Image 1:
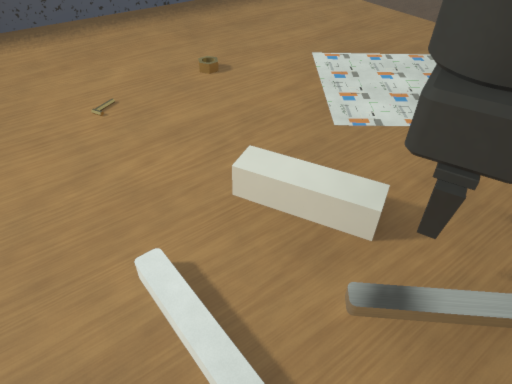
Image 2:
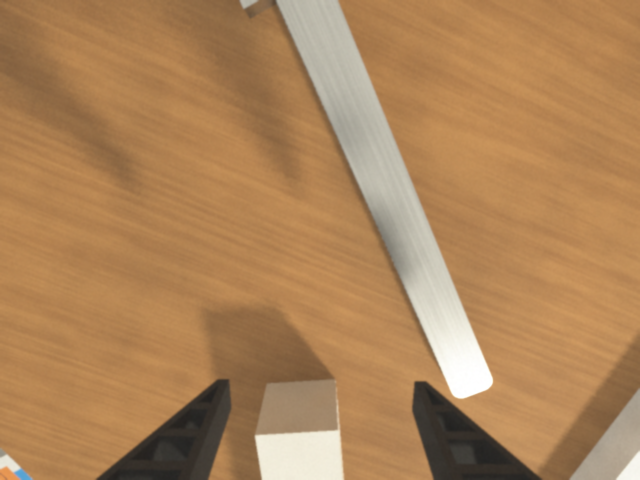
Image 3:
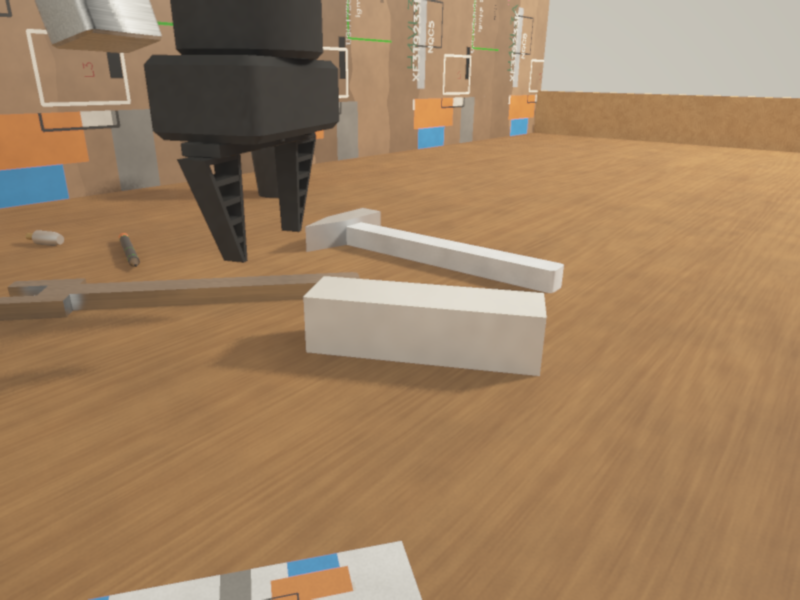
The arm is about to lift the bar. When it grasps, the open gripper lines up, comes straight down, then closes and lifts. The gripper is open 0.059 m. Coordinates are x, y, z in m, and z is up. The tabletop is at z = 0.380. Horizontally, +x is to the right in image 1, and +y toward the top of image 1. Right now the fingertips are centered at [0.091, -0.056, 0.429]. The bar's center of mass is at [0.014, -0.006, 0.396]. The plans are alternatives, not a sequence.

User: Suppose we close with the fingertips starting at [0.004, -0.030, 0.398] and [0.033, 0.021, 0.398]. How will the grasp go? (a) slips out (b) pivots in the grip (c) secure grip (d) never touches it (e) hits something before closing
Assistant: c

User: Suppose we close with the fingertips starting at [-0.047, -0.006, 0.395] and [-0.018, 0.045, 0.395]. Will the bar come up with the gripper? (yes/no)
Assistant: yes

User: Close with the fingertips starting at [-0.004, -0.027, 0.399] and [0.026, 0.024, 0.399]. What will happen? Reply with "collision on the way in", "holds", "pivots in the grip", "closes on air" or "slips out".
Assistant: holds

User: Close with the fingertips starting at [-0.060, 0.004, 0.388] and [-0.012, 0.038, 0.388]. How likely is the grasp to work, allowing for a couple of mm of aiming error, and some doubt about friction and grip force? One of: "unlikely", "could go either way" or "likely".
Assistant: could go either way

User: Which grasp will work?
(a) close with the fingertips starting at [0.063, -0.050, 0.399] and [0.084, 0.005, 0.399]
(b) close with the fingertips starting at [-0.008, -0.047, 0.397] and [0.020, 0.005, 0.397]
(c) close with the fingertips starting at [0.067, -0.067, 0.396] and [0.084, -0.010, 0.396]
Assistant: (a)

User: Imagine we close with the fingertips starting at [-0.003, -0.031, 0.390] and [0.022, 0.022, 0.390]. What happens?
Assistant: It's held firmly, and lifts cleanly.

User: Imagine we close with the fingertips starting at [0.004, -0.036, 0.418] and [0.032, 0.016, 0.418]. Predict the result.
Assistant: The fingers miss it, and close on air.
